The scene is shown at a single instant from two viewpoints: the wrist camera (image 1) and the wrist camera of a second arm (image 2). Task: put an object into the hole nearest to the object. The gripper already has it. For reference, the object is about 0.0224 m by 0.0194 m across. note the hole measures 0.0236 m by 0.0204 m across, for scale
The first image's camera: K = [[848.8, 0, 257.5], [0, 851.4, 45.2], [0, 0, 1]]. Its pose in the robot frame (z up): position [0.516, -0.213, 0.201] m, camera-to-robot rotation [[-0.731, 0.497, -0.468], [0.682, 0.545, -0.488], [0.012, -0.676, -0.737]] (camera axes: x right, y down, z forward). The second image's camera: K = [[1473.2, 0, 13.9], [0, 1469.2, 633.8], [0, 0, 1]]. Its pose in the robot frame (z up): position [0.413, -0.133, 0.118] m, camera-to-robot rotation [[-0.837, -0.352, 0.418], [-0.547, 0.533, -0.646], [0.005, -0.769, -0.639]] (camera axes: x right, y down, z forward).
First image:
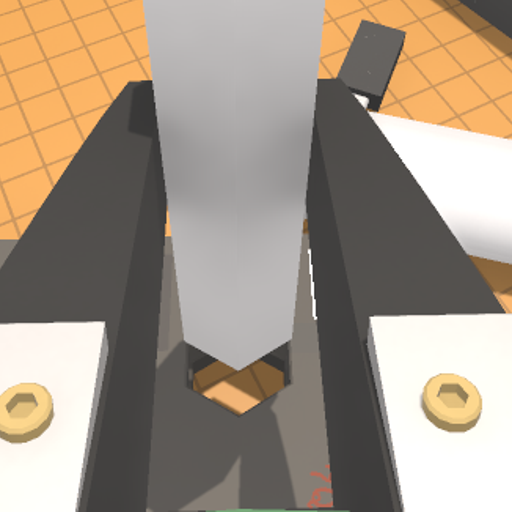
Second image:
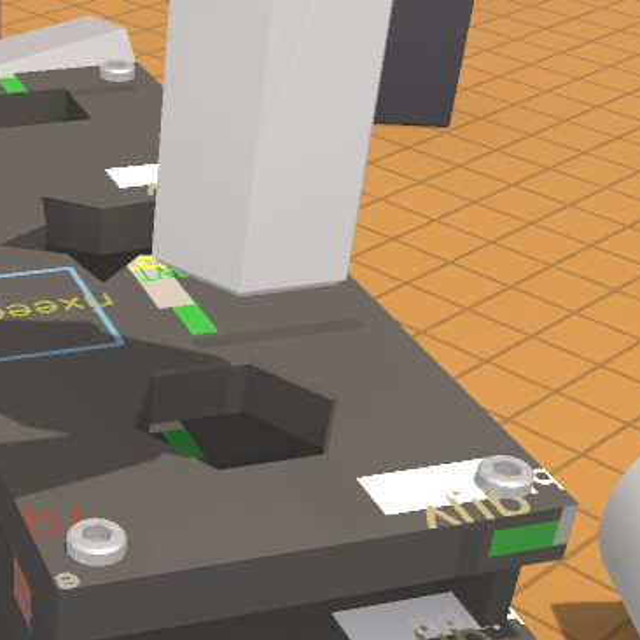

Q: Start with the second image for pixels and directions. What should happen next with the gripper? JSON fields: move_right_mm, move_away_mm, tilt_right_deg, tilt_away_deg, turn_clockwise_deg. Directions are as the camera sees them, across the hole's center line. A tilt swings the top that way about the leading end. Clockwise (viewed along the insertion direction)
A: {"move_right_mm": 0.0, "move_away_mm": 0.0, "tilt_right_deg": 0, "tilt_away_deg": 0, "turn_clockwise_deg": 0}
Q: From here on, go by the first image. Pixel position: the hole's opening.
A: (238, 354)
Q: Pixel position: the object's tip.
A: (237, 312)
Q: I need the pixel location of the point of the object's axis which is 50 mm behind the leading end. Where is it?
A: (236, 155)
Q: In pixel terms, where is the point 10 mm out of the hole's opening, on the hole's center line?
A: (238, 332)
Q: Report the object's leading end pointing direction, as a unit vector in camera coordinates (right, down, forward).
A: [-0.01, 0.68, 0.74]
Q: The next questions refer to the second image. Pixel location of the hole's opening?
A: (235, 410)
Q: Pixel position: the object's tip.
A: (254, 253)
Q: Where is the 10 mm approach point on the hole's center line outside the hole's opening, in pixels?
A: (245, 329)
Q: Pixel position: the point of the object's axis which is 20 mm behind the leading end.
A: (277, 55)
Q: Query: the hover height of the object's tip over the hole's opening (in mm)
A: 18.7 mm
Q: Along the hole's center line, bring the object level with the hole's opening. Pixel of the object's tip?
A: (235, 410)
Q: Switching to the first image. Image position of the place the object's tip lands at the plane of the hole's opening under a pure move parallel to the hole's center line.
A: (238, 354)
